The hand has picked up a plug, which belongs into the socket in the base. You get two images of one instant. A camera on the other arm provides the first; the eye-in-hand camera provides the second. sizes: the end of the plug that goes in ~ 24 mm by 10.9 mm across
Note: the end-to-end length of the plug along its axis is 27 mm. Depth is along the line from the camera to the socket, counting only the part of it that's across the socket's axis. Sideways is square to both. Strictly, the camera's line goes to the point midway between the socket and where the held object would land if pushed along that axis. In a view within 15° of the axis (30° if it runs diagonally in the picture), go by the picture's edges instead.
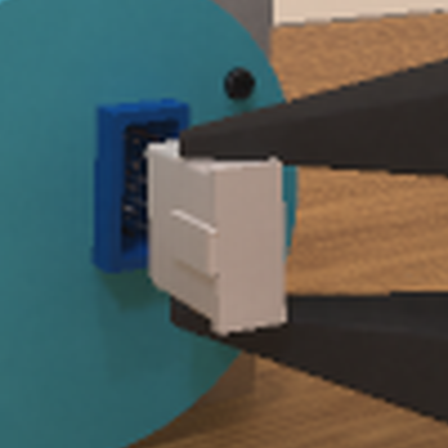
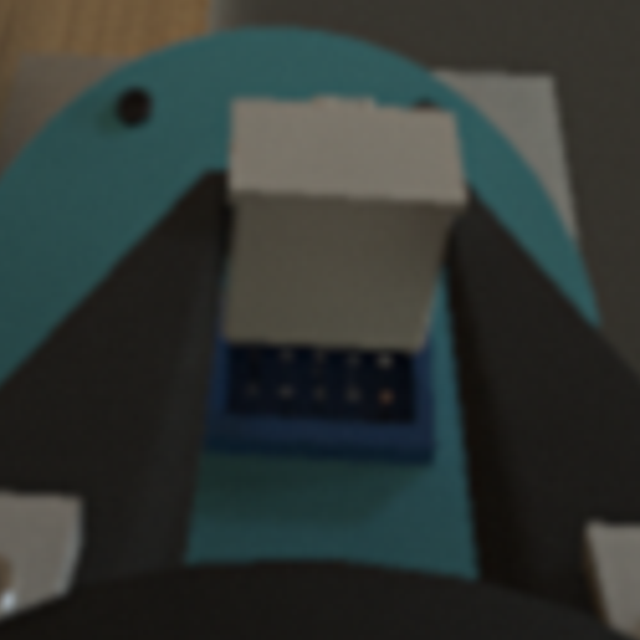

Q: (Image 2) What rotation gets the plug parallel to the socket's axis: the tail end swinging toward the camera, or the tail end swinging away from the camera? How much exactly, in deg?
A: Toward, 9°
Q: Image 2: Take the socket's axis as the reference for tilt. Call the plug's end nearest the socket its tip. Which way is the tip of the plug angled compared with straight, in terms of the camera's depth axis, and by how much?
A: Toward the camera, 9°
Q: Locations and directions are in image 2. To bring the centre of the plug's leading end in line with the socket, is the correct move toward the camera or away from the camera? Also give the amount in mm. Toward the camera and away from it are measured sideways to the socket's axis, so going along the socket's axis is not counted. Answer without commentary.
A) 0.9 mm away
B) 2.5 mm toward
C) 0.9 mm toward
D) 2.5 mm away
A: B
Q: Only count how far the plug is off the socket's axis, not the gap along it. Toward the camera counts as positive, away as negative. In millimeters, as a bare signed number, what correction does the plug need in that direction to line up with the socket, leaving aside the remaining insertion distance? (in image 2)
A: 2.5
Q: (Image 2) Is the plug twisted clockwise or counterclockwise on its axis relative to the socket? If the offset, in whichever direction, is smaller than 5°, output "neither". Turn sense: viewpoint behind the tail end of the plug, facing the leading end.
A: neither
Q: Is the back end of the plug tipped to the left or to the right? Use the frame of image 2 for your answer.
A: right
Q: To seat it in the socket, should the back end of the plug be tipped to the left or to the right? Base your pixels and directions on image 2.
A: left
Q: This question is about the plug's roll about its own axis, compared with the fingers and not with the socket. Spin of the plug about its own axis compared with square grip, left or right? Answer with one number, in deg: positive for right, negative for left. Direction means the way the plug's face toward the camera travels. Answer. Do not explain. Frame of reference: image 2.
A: 3
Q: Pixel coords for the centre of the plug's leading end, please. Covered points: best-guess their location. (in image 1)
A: x=178, y=211
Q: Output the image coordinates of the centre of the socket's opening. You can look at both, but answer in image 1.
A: x=149, y=189
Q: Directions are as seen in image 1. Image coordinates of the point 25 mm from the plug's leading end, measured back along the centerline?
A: x=244, y=244
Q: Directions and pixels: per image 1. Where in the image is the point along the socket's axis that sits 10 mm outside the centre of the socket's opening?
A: x=181, y=204
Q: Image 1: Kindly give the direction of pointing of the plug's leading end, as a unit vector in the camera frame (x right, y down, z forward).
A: [-0.45, -0.15, 0.88]
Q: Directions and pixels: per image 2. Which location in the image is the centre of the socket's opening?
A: x=319, y=369
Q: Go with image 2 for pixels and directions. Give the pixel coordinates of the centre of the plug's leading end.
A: x=322, y=299
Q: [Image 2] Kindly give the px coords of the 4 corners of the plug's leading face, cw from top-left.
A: x=225, y=251, x=415, y=262, x=424, y=351, x=221, y=340
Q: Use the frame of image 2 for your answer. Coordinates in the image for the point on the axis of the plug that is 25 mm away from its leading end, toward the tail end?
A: x=344, y=161
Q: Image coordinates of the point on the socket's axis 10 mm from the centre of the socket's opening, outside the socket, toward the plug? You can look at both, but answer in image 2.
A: x=321, y=333
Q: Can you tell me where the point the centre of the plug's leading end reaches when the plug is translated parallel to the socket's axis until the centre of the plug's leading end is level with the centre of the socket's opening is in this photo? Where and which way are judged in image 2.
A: x=319, y=347
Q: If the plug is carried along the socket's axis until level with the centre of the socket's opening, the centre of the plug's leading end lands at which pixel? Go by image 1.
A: x=137, y=191
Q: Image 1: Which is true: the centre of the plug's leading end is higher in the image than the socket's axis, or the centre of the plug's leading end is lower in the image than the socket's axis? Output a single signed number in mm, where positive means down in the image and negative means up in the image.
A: 1.3
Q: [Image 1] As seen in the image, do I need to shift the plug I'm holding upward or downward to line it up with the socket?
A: upward
